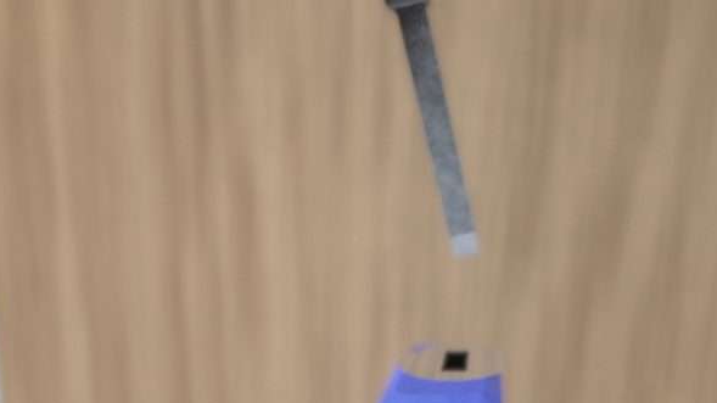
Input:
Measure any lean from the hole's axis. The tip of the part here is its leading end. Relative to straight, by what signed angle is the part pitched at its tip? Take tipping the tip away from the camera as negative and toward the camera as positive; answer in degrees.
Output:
-10°

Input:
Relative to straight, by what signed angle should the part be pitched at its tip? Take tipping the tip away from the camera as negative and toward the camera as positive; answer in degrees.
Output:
+10°

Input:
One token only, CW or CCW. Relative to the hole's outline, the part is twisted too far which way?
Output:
CCW

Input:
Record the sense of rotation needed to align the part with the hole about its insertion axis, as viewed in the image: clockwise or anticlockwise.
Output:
clockwise

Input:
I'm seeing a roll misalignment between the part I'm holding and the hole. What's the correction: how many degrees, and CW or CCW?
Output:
4° CW

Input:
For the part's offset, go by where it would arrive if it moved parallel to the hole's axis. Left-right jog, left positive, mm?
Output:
1.5 mm

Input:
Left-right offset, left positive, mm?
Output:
-1.5 mm

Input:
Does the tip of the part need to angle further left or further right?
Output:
Further left

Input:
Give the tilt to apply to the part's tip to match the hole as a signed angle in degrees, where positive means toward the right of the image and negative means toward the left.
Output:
-11°

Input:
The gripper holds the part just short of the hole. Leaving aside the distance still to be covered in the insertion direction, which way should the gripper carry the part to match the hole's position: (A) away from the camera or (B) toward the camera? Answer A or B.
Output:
A

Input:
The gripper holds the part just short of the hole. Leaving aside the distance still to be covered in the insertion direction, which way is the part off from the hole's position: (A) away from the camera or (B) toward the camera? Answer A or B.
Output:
B
